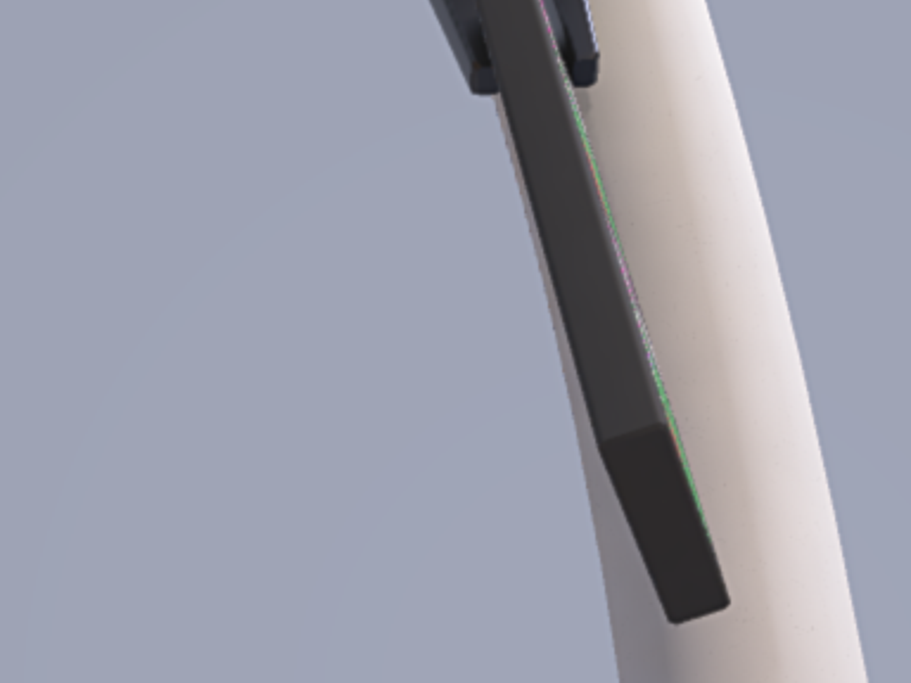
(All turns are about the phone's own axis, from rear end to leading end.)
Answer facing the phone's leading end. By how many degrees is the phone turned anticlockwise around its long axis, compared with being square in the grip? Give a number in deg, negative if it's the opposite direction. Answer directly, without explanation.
19

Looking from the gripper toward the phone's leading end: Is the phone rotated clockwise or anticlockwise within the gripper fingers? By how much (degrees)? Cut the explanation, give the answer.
19° clockwise

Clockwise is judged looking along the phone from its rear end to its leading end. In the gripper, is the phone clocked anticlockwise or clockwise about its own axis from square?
Clockwise
